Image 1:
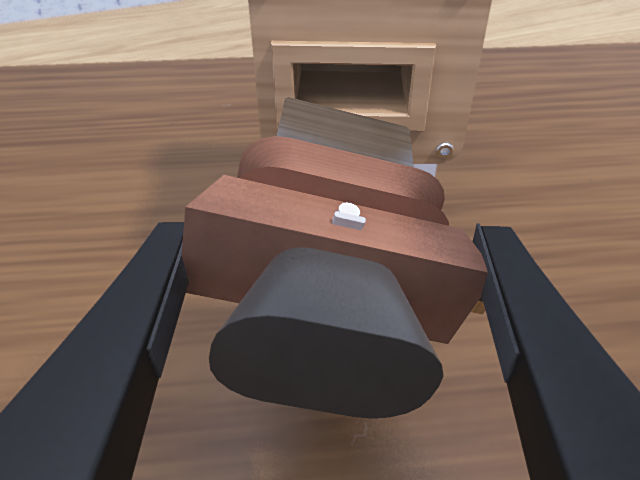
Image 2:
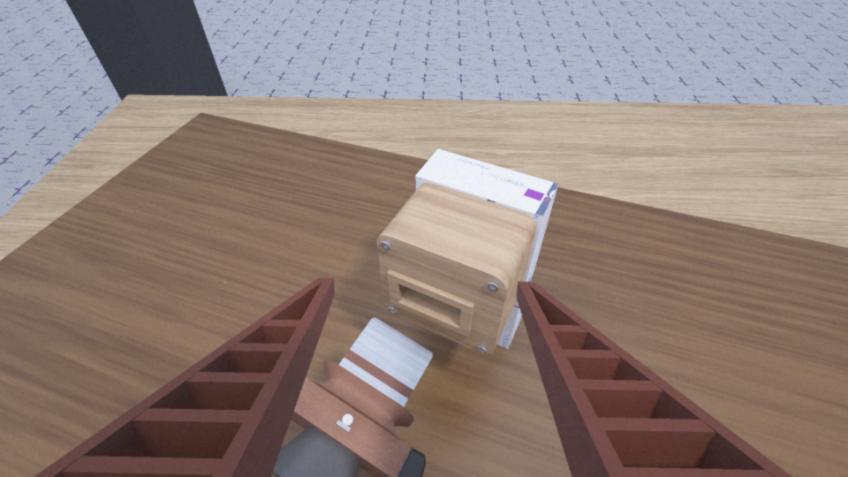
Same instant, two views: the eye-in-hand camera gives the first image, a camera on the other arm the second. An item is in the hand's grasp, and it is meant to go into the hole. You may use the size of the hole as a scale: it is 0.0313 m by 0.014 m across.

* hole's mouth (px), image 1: (351, 90)
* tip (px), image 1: (341, 133)
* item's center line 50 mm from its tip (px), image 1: (331, 290)
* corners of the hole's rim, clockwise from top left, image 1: (292, 64), (412, 66), (407, 114), (294, 112)
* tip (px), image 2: (401, 340)
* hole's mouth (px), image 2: (428, 305)
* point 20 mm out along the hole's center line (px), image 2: (407, 340)
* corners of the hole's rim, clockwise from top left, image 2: (397, 284), (460, 310), (458, 327), (399, 301)
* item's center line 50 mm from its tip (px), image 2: (331, 448)
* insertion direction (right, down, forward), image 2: [0.46, -0.65, 0.61]
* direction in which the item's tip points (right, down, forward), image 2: [0.48, -0.66, 0.57]
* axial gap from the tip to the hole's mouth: 20.7 mm
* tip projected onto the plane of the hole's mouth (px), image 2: (423, 304)
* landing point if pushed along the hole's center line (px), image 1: (342, 93)
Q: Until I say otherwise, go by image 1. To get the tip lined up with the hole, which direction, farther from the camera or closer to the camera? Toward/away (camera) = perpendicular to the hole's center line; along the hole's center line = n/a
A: closer
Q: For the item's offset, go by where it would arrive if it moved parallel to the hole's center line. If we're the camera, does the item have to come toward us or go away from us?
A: toward us
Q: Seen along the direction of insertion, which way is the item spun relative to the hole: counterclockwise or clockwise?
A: It's spun clockwise.
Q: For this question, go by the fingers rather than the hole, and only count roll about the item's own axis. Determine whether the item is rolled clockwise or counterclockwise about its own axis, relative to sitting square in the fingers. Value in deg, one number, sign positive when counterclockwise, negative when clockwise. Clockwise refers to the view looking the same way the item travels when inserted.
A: -14
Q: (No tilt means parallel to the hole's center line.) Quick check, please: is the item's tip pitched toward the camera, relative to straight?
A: Yes
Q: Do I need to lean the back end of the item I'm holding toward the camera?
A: Yes.
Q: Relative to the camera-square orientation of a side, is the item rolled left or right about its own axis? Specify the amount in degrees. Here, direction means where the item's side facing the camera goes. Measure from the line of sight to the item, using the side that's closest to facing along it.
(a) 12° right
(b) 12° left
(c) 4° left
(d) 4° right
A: a
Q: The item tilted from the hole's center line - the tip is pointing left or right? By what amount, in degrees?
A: right, 2°
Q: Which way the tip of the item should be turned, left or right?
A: It should be turned to the left.
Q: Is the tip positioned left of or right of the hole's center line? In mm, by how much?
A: left, 2.6 mm
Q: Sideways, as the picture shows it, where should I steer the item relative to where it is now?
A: Further right
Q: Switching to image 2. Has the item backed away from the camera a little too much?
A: Yes
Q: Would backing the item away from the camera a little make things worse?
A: Yes
